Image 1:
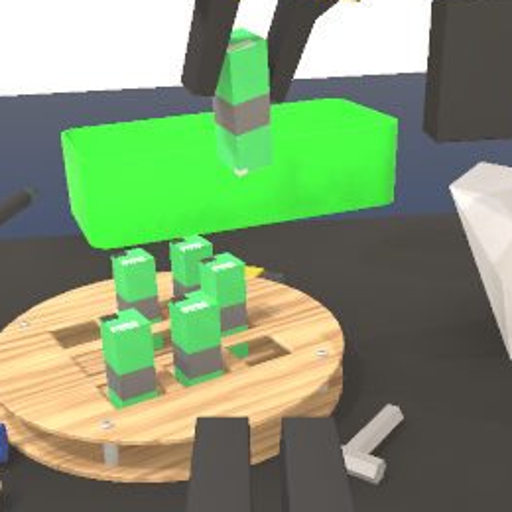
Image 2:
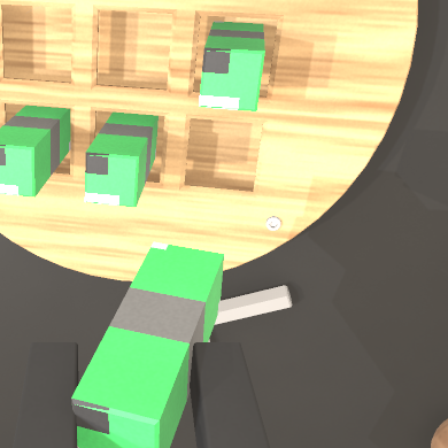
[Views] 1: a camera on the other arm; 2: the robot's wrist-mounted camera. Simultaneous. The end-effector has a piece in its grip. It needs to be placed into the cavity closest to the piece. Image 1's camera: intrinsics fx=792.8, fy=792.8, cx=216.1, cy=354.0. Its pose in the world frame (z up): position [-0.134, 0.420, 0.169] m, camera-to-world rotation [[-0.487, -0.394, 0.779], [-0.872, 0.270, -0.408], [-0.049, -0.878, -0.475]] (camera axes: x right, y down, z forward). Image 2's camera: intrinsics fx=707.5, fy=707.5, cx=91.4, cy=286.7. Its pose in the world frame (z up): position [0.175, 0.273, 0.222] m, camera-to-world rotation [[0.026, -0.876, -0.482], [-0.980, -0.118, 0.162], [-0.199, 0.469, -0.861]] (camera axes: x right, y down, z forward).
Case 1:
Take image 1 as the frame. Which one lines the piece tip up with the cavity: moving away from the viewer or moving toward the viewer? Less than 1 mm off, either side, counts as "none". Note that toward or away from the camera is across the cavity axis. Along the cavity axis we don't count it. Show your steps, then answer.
Image 1: tip at (245,163), cavity at (259,347)
Image 2: tip at (187,274), cavity at (222,156)
Let g be the gap along the axis, d the offset away from image 1's camera, and s the offset to the right in image 1
s ≈ -3.0 mm
In image 1 it looks 66.1 mm out along the axis: 0.88 g + 0.47 d = 66.1
In image 2 it looks 23.9 mm out along the axis: 0.31 g - 0.82 d + 0.48 s = 23.9
Solving: g = 76.2 mm, d = -2.1 mm
Answer: away

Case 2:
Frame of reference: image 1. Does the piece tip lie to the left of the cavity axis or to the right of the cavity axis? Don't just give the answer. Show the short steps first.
Tip at (245,163), cavity at (259,347)
Gap along the axis ≈ 76.2 mm
Pushed straight in, it lands at (251,350)
Its miss has a component of 7.3 px to the left
Scale that way ≈ 2.47 px/mm
Offset = 7.3 / 2.47 = 3.0 mm
Answer: left

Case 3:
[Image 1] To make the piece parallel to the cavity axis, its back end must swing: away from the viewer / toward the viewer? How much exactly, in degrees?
14° away

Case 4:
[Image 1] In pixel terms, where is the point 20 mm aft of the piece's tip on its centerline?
(241,110)

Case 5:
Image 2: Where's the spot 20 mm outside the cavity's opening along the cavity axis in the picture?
(219,179)

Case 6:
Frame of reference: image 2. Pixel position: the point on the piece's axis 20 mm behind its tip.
(159,339)

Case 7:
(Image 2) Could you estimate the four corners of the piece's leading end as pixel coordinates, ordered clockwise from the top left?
(157,243), (221,254), (217,305), (156,293)

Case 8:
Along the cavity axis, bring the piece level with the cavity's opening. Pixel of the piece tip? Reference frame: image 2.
(209,157)

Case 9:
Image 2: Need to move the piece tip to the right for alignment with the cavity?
yes

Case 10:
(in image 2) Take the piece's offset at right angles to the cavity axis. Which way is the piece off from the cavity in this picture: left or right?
left
